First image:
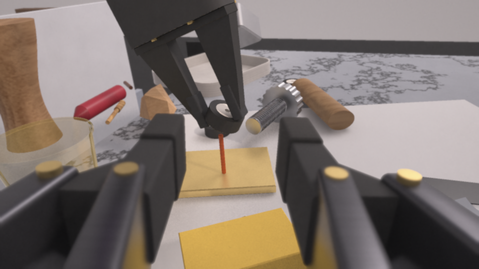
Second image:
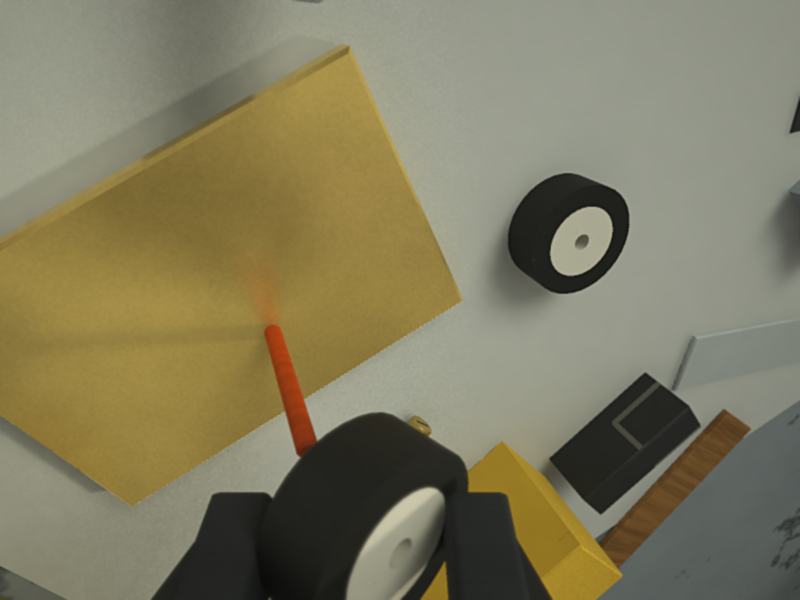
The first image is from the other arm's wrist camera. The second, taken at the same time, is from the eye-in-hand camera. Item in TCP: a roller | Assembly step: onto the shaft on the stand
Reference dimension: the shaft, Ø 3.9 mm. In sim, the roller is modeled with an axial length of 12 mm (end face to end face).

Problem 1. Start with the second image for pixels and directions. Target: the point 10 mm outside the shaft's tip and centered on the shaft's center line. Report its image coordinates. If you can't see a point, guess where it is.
(322, 498)
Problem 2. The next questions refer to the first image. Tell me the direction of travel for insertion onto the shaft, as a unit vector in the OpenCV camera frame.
[0.05, 0.89, 0.46]
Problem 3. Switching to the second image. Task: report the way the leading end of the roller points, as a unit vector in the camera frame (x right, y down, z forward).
[-0.72, -0.30, 0.62]
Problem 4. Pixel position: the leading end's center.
(341, 502)
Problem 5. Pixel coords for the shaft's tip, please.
(308, 451)
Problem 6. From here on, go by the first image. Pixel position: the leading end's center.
(222, 122)
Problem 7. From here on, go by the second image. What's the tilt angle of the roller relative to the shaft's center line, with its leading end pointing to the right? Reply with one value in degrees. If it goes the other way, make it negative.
-25.5
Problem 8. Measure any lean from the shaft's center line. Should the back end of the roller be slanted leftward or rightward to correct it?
It should be slanted leftward.
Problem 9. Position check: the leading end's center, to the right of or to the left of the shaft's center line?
Right
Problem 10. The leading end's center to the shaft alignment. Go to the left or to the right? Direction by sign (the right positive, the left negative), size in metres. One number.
-0.0024
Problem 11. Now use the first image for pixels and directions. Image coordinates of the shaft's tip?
(220, 134)
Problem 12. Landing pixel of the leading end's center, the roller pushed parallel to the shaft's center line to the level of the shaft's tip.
(223, 135)
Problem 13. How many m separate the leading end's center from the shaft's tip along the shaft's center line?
0.0115 m
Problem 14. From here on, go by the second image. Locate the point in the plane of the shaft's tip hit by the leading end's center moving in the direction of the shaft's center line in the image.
(323, 448)
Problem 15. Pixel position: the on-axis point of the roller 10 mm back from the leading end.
(388, 543)
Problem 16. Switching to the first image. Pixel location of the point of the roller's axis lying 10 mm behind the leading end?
(226, 112)
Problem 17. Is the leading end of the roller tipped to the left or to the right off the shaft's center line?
Left
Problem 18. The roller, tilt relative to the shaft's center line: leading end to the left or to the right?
Left
